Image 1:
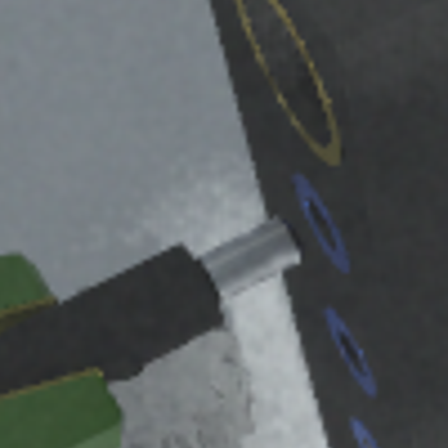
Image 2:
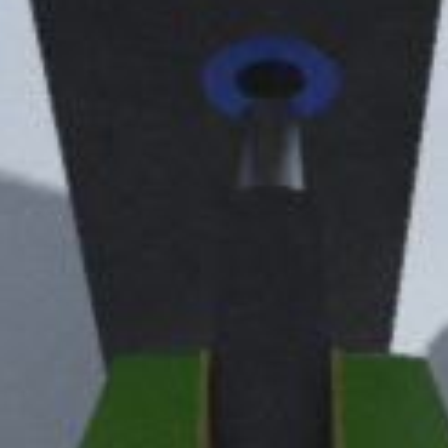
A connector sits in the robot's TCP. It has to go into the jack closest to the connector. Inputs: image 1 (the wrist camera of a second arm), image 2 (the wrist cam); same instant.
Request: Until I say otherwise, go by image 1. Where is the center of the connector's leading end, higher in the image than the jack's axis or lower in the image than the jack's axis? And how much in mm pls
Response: 0 mm
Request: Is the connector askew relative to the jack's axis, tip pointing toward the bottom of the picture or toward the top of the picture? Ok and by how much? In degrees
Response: 0°
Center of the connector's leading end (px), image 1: (294, 236)
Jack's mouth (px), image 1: (322, 224)
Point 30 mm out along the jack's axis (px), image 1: (66, 355)
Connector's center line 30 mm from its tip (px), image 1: (35, 368)
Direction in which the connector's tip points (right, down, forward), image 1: [0.84, -0.47, 0.27]
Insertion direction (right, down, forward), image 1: [0.84, -0.47, 0.27]
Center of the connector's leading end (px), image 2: (270, 109)
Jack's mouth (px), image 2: (270, 81)
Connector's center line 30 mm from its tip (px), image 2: (270, 420)
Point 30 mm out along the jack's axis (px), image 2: (270, 384)
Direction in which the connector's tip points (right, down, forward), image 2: [0.00, -0.91, 0.41]
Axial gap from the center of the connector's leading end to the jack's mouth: 3 mm
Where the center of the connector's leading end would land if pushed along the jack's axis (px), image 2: (270, 79)
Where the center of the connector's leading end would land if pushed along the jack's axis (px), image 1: (321, 222)
